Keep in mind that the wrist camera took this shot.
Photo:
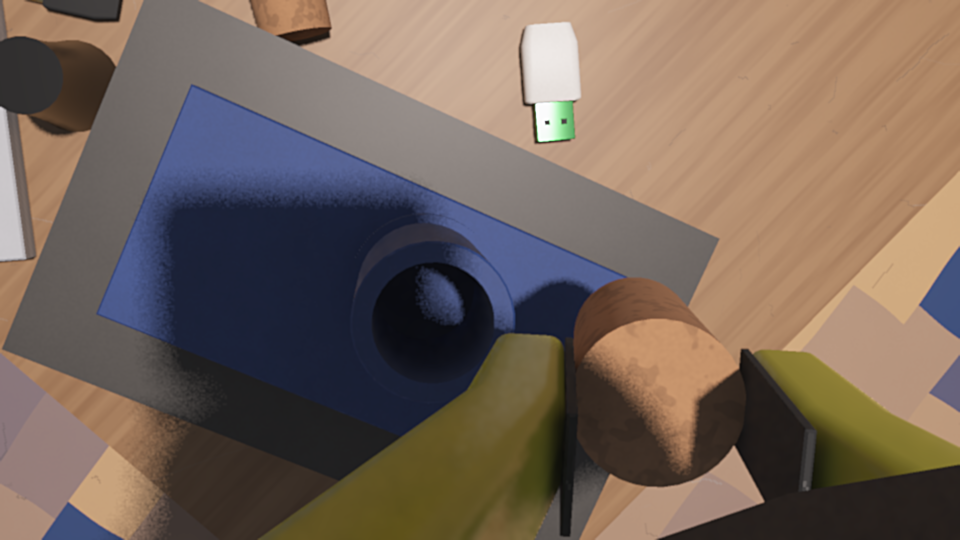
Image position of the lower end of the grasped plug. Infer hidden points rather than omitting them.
(633, 335)
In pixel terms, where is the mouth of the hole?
(433, 323)
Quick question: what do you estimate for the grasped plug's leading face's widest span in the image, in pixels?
119 px
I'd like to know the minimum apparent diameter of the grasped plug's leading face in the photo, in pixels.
114 px
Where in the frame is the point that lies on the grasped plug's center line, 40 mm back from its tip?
(656, 401)
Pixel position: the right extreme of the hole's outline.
(494, 322)
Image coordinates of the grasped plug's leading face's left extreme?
(574, 334)
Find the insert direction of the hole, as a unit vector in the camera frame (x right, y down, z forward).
[-0.10, -0.13, 0.99]
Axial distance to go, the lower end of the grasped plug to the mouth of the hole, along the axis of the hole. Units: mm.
Hard to tell when looking along the axis: probably 0 to 14 mm. A look from the side would help.
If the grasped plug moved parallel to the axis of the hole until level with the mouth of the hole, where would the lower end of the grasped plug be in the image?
(623, 327)
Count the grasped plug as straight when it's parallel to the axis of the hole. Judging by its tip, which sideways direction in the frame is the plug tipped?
Right
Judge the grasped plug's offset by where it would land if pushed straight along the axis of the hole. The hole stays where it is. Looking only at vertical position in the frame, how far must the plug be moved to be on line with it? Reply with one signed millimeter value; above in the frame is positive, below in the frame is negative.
+1.5 mm
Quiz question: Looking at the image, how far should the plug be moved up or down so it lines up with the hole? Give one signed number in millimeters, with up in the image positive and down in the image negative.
+1.5 mm
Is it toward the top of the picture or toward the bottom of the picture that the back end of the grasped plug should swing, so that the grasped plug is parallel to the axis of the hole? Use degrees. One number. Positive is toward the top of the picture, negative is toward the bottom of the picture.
2
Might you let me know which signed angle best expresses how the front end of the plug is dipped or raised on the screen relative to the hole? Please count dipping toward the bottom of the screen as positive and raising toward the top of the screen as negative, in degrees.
-2°
